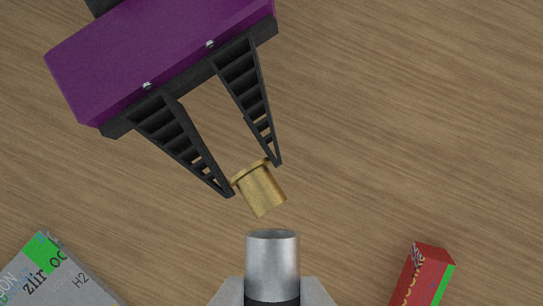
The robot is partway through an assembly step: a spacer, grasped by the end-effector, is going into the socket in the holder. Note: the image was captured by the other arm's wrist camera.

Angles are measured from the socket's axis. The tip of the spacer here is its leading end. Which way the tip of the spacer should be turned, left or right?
It should be turned to the left.

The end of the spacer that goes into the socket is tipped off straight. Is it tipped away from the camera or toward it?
toward

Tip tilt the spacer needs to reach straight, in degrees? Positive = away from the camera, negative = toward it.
+8°
